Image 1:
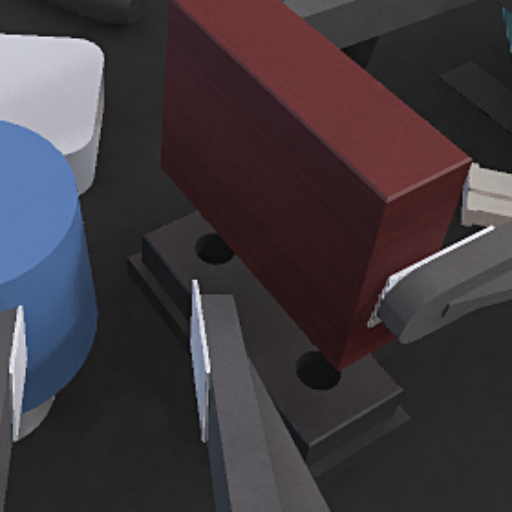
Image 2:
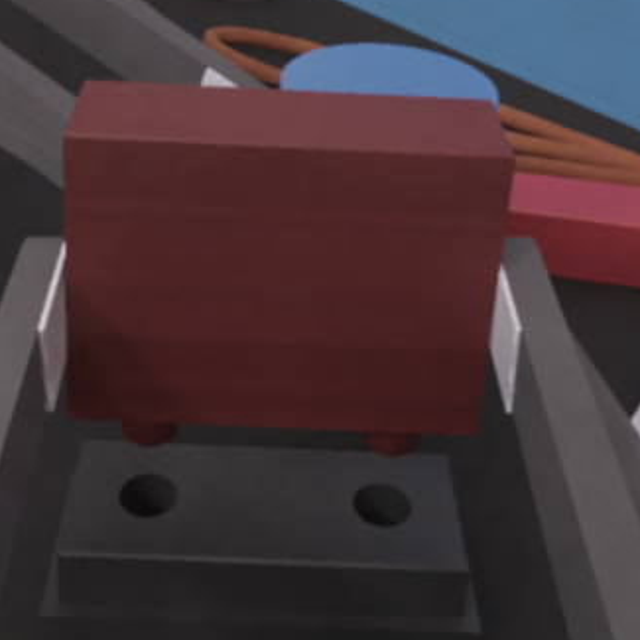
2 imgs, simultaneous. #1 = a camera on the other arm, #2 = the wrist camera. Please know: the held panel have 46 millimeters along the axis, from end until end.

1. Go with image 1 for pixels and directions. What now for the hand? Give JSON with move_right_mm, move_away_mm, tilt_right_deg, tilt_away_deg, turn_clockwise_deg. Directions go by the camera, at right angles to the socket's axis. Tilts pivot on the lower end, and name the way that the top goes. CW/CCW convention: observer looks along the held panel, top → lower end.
{"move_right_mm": 0.0, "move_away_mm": 0.0, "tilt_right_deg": 0, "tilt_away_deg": 0, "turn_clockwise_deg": 0}
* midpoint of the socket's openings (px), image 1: x=263, y=306
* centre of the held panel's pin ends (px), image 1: x=270, y=269
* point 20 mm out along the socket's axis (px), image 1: x=276, y=235
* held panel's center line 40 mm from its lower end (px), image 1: x=301, y=100
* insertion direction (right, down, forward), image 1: [0.00, 0.74, 0.68]
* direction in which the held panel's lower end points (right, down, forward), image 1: [0.00, 0.74, 0.68]
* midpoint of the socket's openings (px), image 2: x=265, y=499
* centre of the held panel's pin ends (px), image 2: x=269, y=435
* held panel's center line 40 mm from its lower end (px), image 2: x=287, y=160
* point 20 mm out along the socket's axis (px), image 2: x=273, y=375
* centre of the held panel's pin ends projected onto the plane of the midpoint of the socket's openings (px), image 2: x=265, y=499
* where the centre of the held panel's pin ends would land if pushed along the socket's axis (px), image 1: x=263, y=306
